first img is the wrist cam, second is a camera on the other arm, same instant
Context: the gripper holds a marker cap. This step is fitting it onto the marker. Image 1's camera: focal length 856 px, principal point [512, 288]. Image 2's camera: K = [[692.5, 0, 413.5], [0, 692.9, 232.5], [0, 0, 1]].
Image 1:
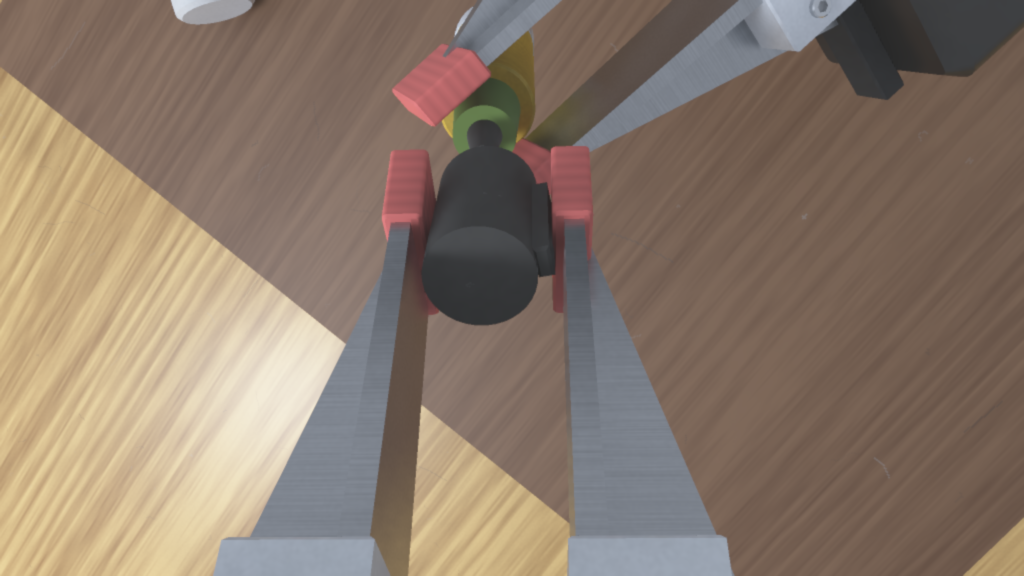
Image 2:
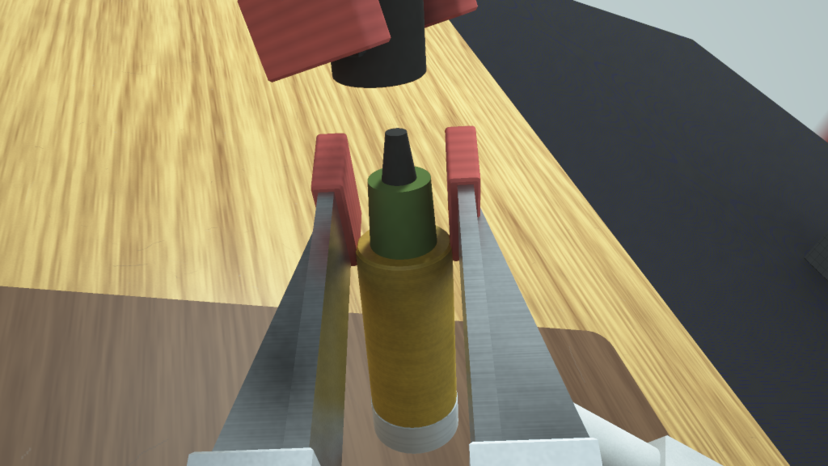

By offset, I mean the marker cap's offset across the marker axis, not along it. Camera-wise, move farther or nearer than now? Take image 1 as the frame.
Nearer

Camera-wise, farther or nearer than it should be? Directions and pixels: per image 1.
Farther

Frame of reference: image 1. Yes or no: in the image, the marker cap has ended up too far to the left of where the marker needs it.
No
